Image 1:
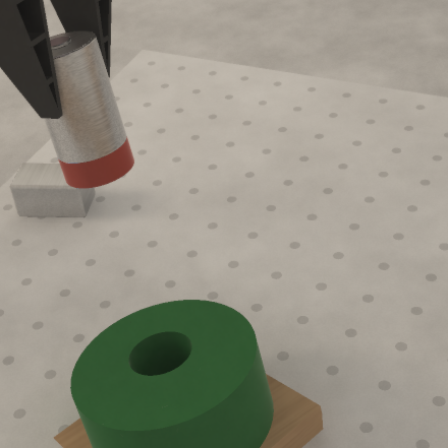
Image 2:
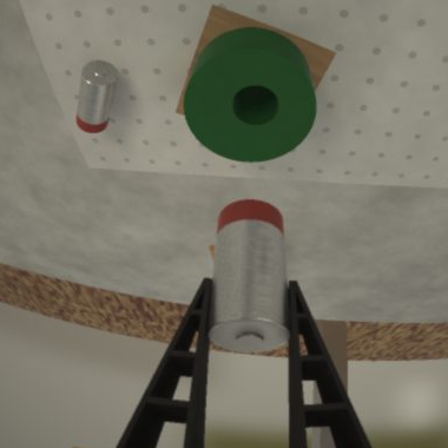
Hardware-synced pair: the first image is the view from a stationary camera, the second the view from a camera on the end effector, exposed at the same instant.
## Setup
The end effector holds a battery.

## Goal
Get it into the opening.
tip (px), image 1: (100, 170)
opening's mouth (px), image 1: (160, 352)
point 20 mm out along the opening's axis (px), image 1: (147, 314)
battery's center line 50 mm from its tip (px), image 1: (58, 44)
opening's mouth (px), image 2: (255, 105)
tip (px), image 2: (250, 222)
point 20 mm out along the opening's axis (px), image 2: (254, 125)
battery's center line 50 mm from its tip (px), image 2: (249, 337)
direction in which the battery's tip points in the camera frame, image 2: [-0.03, -0.63, 0.78]
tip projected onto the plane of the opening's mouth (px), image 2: (255, 105)
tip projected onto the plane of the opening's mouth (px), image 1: (160, 353)
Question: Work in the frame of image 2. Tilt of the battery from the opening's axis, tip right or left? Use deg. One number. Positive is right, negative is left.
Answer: -1
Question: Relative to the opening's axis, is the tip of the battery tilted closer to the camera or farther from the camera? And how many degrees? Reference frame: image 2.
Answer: farther, 1°
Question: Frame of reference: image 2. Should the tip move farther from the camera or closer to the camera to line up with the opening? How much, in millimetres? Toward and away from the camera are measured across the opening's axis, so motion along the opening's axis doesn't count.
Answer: closer, 0.1 mm
